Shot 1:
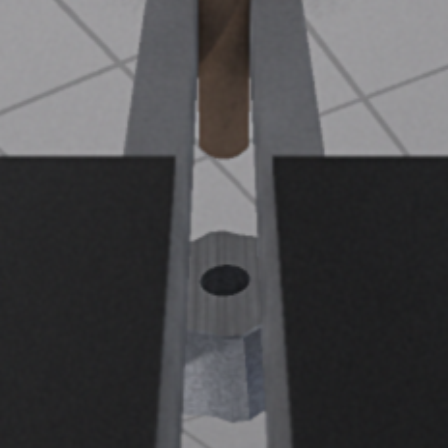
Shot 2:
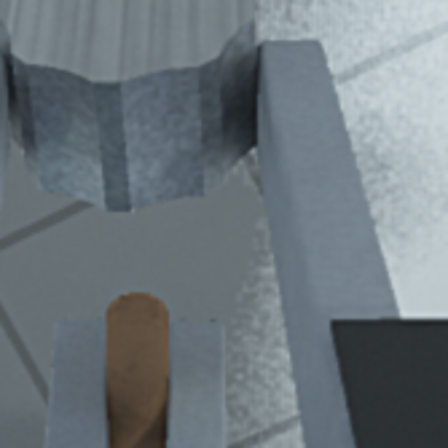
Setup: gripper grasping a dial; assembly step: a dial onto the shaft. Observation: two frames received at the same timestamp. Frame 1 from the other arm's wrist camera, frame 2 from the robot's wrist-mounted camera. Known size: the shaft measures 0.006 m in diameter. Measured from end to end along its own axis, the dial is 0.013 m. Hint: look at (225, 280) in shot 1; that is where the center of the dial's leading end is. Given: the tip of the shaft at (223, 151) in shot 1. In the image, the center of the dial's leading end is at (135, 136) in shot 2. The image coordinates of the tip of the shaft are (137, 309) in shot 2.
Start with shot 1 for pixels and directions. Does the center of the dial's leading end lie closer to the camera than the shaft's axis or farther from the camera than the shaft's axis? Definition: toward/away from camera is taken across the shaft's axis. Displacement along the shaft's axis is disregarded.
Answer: Farther
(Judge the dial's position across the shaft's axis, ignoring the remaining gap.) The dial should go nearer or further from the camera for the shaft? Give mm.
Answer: Nearer, 3.1 mm.
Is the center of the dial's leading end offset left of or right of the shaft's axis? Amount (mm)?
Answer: Right, 0.1 mm
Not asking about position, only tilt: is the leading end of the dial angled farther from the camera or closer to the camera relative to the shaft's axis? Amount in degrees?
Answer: Closer, 6.8 degrees
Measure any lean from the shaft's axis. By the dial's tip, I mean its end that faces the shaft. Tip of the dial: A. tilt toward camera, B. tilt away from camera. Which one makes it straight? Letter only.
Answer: B
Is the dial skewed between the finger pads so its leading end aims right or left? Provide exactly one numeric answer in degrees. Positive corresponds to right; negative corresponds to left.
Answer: -3.4
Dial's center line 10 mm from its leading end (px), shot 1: (230, 342)
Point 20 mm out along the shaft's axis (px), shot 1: (223, 298)
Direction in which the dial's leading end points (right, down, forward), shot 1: [-0.06, -0.90, -0.44]
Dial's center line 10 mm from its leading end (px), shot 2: (128, 41)
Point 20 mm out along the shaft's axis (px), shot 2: (136, 154)
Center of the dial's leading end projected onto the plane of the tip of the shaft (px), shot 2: (136, 285)
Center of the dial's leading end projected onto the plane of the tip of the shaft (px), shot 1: (225, 140)
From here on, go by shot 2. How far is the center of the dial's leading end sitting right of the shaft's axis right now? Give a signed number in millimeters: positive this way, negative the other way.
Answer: 0.0
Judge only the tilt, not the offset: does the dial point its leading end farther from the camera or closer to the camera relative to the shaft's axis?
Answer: Closer
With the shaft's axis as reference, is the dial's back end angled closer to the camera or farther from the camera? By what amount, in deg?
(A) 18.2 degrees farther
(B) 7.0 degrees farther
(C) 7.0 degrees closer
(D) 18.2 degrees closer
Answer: B
